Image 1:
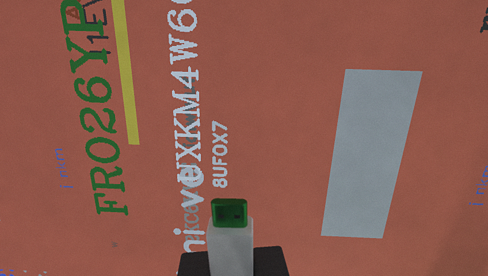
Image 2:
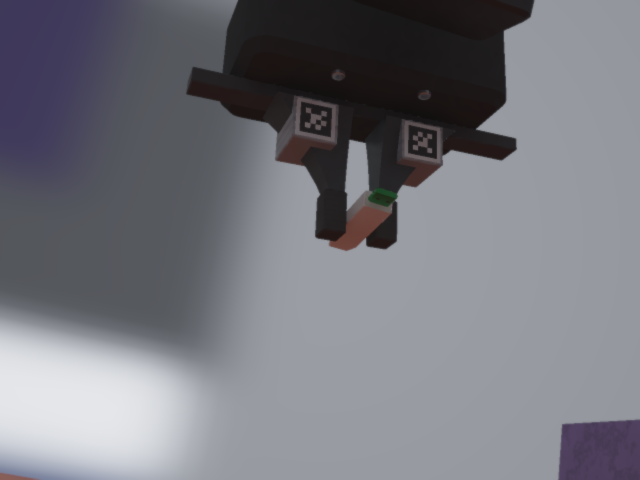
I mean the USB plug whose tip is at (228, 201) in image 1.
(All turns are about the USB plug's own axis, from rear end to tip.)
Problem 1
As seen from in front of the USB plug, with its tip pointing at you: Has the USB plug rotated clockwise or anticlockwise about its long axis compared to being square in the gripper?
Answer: Clockwise
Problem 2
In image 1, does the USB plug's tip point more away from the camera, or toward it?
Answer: Toward
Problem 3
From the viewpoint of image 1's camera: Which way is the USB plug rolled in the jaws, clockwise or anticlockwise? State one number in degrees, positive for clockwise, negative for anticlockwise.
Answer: 7
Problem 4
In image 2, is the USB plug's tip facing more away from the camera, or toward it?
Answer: Toward
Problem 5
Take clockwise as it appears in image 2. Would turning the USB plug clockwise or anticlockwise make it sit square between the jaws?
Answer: Anticlockwise
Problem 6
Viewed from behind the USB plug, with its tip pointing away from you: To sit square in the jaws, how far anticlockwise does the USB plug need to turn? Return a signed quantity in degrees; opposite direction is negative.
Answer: -7
